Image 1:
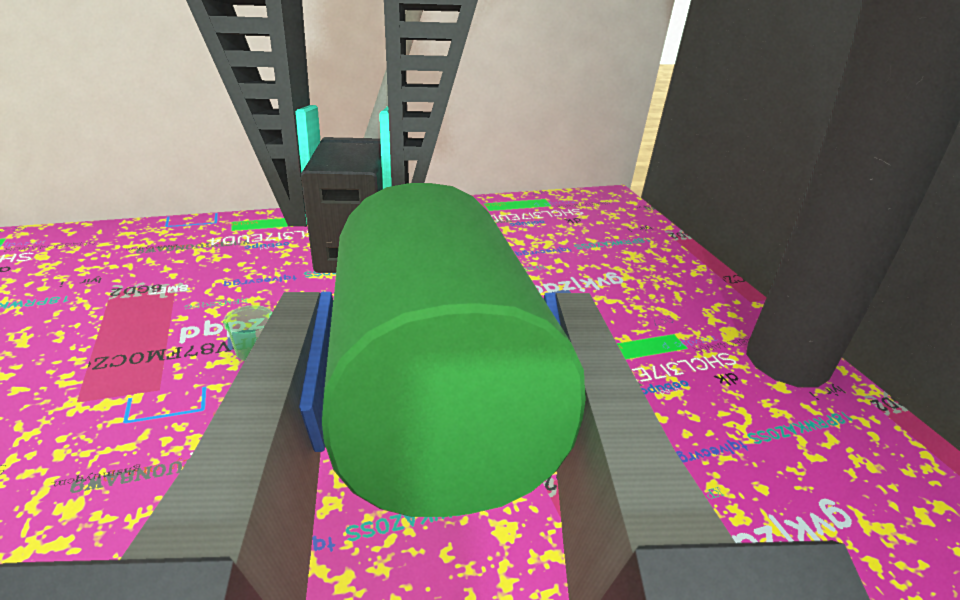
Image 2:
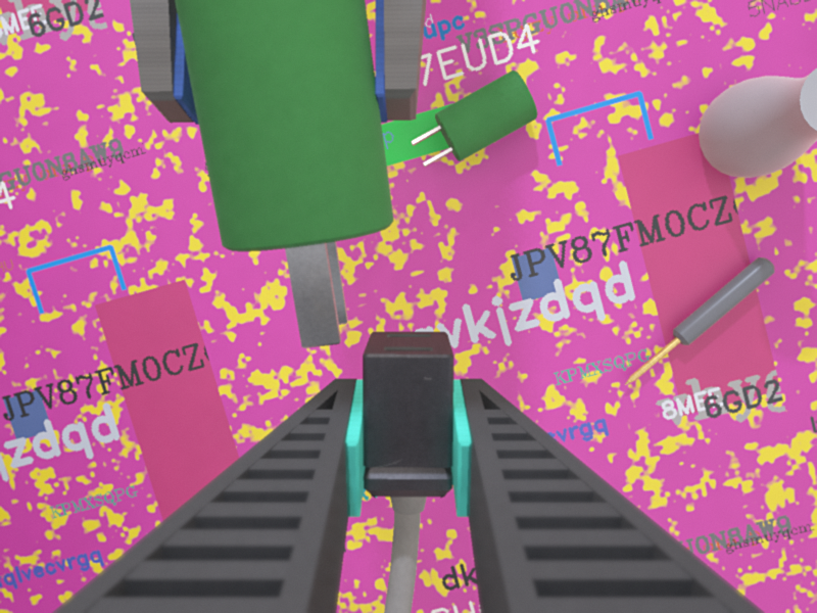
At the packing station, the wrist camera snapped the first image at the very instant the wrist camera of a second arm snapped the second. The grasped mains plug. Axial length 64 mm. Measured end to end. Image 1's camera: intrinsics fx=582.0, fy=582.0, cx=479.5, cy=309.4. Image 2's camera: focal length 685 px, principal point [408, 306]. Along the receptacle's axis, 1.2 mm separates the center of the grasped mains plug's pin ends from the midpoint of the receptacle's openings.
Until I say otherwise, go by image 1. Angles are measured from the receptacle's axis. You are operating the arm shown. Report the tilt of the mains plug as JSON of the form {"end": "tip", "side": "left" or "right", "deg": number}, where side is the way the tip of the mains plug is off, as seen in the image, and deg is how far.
{"end": "tip", "side": "left", "deg": 5}
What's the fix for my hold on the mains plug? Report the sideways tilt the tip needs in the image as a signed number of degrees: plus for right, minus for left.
5°
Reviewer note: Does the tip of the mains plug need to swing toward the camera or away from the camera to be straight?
The tip needs to swing 8° toward the camera.
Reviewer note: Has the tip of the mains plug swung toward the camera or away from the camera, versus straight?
The tip has swung 8° away from the camera.
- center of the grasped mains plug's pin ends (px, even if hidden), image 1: [413, 227]
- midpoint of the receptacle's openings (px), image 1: [343, 225]
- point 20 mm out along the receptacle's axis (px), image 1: [325, 274]
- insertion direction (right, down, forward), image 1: [-0.05, -0.54, 0.84]
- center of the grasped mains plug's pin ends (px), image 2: [326, 335]
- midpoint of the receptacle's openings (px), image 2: [408, 341]
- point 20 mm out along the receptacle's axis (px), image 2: [408, 224]
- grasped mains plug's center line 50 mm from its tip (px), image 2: [276, 26]
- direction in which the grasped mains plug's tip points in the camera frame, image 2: [0.13, 0.96, 0.23]
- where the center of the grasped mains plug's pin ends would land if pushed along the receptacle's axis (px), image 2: [326, 342]
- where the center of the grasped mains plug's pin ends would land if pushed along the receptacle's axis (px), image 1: [413, 225]
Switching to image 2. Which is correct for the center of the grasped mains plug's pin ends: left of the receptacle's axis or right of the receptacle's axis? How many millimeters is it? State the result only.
left, 14.1 mm
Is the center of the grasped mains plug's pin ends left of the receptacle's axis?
yes
